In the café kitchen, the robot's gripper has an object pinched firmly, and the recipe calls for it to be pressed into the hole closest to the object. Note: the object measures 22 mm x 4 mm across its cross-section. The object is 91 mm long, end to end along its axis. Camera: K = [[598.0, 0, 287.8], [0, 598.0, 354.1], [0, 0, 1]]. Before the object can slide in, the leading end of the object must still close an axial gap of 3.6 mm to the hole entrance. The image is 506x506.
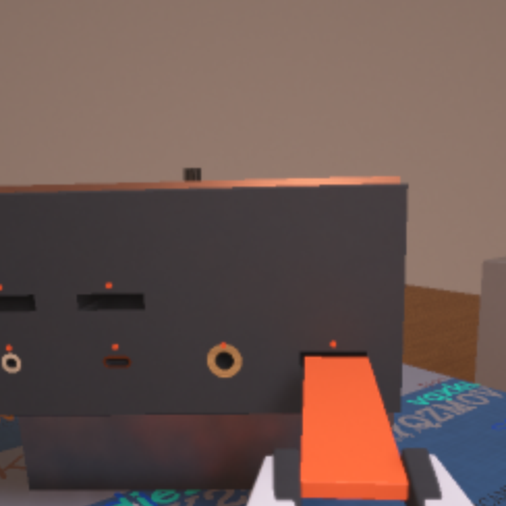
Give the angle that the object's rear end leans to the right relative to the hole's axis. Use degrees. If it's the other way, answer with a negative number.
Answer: 0.0

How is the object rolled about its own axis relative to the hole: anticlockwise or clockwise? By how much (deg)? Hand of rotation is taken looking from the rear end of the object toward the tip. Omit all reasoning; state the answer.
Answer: Clockwise, 1.8 degrees

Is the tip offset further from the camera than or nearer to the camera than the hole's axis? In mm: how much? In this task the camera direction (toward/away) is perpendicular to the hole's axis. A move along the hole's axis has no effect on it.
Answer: 0 mm

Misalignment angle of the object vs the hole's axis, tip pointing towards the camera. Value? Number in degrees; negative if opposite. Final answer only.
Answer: 0.0

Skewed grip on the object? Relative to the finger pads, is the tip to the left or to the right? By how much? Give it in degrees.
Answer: Right, 3.3 degrees
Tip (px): (336, 362)
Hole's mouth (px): (333, 359)
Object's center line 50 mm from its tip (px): (343, 416)
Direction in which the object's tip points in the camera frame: [0.04, -0.28, 0.96]
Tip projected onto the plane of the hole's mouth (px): (336, 359)
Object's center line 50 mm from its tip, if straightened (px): (343, 416)
